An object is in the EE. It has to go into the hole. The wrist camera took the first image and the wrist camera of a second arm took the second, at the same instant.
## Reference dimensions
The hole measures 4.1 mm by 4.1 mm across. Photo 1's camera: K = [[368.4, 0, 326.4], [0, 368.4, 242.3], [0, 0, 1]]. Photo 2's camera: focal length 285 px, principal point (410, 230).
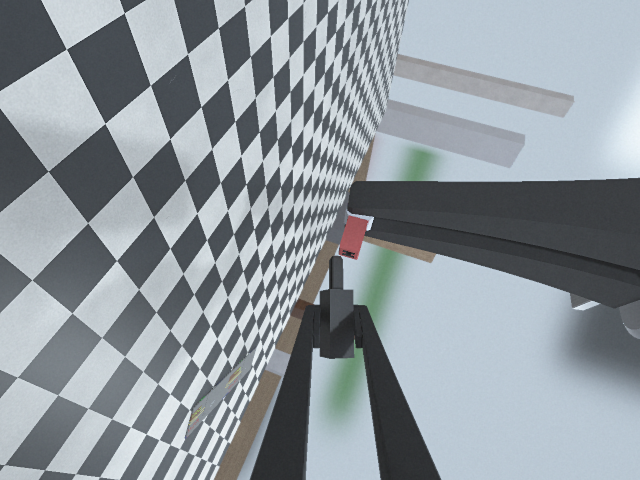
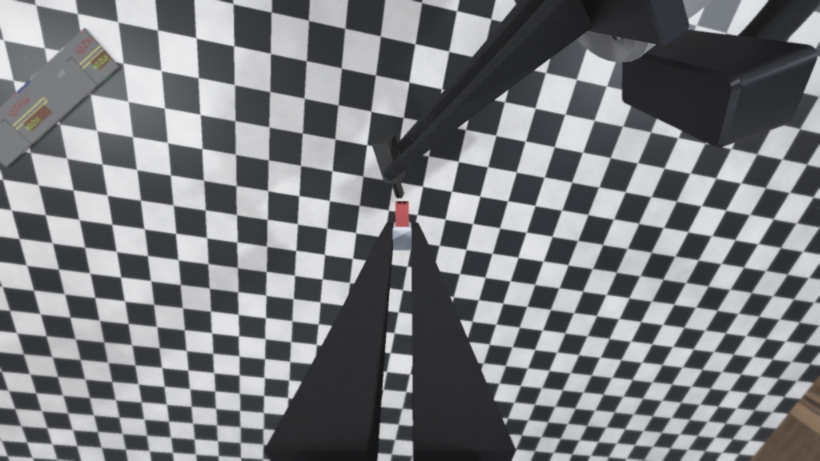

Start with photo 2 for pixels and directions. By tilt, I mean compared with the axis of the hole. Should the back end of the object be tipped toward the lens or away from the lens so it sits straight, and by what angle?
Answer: Away from the lens, 16.4°

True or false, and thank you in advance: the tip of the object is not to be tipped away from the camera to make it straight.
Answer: True

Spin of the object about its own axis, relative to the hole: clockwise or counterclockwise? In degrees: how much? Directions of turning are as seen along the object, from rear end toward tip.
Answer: Unclear from this view: probably between 31.0° clockwise and 3.0° counterclockwise. A closer look or another angle would help.

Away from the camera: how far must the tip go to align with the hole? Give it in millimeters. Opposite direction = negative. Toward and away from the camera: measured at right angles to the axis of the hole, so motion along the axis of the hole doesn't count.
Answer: -4

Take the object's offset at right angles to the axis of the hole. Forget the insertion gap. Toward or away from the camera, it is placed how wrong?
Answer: Too far away from the camera

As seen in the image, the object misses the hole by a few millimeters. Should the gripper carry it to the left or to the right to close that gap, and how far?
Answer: To the right, 1 mm

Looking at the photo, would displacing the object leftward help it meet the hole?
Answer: No

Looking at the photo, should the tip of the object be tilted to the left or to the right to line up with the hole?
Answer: To the left.

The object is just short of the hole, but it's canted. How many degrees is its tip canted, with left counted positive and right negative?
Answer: -13.2°

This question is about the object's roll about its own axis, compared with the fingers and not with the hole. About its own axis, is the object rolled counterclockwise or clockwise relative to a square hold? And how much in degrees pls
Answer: Hard to tell from this view: probably between 41.0° clockwise and 7.0° clockwise. A closer look or another angle would help.
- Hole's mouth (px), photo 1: (348, 253)
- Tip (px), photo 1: (336, 256)
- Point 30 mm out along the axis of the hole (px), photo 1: (322, 341)
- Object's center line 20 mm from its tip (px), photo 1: (336, 316)
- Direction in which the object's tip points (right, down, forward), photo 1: [0.00, -0.98, 0.21]
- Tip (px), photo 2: (400, 197)
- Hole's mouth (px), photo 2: (402, 202)
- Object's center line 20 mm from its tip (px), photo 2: (390, 163)
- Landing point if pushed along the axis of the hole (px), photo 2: (400, 200)
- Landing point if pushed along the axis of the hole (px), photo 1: (337, 251)

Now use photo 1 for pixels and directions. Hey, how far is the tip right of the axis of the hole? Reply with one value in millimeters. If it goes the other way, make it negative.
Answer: -4

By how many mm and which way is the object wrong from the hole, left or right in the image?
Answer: 4 mm left

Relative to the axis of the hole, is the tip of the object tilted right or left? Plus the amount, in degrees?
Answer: 16.9° left
